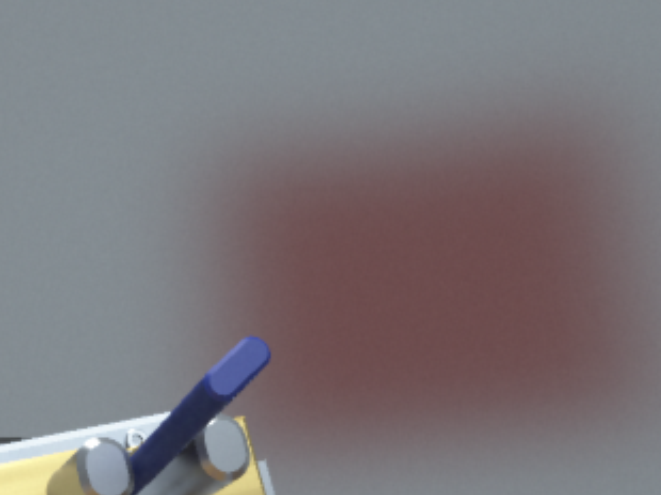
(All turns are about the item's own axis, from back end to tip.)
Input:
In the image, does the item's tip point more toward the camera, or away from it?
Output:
Toward
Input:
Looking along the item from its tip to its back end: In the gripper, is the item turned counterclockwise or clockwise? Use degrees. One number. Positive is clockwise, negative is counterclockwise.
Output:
-30.0
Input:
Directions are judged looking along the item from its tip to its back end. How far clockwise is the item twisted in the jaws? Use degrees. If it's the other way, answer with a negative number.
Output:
-30.0
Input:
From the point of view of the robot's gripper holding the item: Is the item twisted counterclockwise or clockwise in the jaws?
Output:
Clockwise
